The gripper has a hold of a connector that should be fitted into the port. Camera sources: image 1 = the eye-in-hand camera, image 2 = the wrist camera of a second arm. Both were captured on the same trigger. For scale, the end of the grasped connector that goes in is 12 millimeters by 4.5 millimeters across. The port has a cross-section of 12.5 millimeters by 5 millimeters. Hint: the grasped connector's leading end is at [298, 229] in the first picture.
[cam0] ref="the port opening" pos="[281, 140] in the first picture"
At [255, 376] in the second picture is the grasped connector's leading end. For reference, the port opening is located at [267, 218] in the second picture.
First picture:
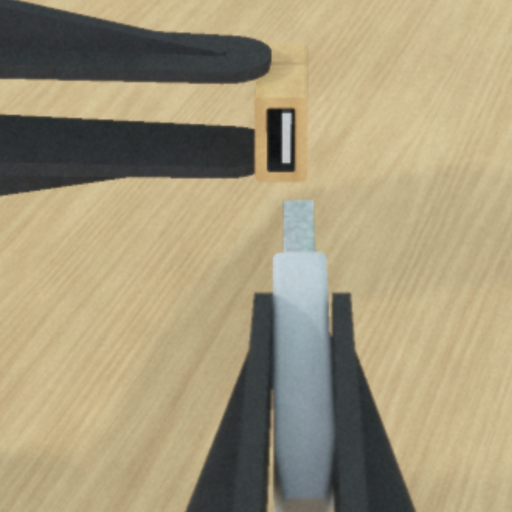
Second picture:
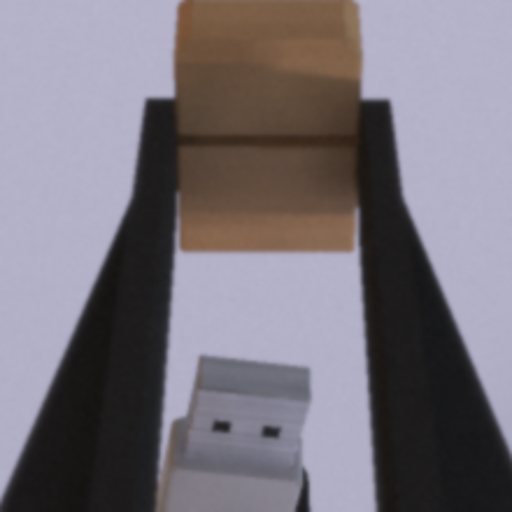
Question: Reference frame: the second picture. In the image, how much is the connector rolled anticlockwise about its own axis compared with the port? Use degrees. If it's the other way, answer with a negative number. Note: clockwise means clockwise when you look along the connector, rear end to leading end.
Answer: 0
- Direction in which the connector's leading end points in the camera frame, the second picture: [0.17, -0.83, -0.53]
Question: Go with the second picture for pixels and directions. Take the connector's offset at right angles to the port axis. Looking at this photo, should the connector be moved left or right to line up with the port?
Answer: It should be moved right.
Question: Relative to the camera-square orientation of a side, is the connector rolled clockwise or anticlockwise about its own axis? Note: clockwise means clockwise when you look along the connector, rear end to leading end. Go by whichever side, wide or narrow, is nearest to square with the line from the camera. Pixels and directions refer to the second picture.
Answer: Clockwise
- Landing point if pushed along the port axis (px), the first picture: [299, 146]
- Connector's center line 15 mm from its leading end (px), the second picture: [233, 465]
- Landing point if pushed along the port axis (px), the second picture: [255, 195]
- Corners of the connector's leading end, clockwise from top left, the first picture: [282, 199], [313, 199], [312, 258], [283, 258]
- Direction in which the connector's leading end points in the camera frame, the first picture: [-0.05, -0.59, 0.80]
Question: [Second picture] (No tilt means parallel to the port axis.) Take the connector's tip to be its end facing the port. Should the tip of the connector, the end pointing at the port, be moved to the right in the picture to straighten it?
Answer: No
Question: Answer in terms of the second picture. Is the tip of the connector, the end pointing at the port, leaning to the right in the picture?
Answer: Yes
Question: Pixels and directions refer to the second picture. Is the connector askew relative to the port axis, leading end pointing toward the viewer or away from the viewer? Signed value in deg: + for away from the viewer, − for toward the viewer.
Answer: -2
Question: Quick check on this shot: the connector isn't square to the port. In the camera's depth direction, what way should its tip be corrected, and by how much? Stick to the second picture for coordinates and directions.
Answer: Away from the camera, 2°
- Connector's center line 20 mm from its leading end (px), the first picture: [300, 330]
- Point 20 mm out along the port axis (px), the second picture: [266, 363]
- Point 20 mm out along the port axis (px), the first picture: [278, 202]
